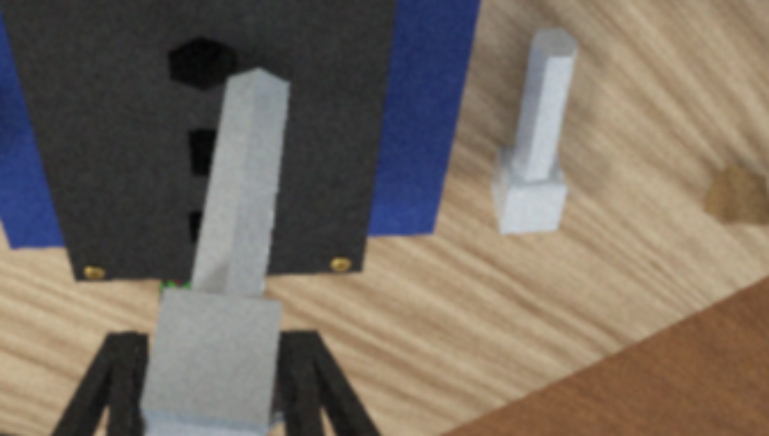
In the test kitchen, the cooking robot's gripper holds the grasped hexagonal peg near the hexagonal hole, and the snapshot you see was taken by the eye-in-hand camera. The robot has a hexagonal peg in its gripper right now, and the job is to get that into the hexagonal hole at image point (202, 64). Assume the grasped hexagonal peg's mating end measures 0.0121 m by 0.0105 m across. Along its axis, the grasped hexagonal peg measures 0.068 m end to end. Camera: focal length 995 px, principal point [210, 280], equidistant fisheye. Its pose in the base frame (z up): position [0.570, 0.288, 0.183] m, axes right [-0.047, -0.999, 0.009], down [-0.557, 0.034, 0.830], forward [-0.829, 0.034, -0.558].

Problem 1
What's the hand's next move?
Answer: Swing the hexagonal peg's tail end 8° right, pivoting on its leading end. Twist it 3° counterclockwise, as seen from its tail end. Move the hexagonal peg 10 mm left and 3 mm closer to the camera. Then slide it straight in.

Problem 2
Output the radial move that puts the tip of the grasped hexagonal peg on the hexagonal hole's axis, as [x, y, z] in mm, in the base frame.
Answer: [3.2, 9.5, 0.0]

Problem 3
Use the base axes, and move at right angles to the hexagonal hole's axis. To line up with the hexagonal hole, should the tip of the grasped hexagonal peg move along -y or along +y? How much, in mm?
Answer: +y, 9 mm

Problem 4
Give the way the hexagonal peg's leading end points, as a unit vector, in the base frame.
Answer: [0.01, -0.15, -0.99]
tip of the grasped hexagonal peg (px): [258, 93]
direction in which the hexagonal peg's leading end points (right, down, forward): [0.14, -0.83, 0.54]
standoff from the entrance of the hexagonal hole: 5 mm
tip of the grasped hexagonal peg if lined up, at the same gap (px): [203, 82]
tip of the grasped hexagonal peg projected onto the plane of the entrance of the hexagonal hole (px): [257, 75]
